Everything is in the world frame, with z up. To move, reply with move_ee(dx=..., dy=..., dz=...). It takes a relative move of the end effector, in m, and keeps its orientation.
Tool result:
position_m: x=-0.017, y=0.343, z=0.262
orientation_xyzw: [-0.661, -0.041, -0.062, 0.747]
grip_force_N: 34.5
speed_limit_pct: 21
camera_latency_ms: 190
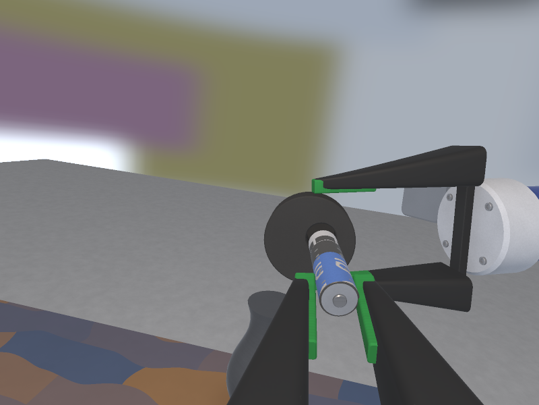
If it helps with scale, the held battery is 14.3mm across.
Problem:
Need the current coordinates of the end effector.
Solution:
x=-0.017, y=0.343, z=0.262

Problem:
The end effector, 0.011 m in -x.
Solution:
move_ee(dx=-0.011, dy=0.000, dz=0.000)
